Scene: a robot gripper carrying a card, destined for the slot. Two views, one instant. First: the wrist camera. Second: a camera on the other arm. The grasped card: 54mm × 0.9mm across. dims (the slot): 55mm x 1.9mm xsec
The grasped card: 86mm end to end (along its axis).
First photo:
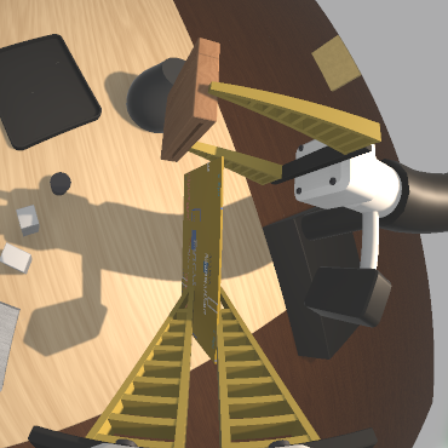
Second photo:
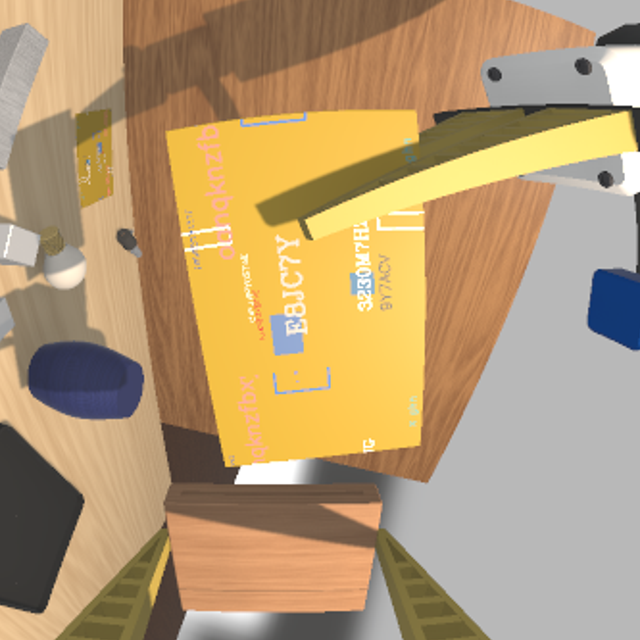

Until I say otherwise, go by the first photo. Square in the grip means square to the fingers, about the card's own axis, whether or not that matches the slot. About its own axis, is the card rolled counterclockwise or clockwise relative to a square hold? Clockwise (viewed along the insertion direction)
clockwise

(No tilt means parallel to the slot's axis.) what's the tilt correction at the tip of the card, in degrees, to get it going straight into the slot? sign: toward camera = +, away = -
-7.7°

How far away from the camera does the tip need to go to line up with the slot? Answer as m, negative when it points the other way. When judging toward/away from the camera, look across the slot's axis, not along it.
0.0117

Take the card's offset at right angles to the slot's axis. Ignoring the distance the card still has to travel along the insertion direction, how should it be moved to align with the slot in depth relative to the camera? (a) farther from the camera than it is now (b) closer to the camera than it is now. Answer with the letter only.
a

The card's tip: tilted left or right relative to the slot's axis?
left

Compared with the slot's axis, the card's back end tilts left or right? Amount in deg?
right, 2.6°
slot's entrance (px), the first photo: [183, 143]
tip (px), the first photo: [200, 166]
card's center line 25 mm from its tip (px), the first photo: [199, 218]
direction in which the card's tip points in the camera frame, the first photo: [0.02, -1.00, -0.01]
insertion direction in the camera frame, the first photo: [0.07, -0.99, 0.13]
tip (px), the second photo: [324, 456]
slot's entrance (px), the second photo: [272, 493]
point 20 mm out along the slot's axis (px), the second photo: [272, 433]
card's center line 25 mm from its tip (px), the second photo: [318, 371]
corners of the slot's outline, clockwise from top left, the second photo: [183, 491], [361, 491], [362, 494], [182, 494]
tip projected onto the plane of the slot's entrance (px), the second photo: [321, 504]
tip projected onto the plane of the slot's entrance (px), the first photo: [202, 136]
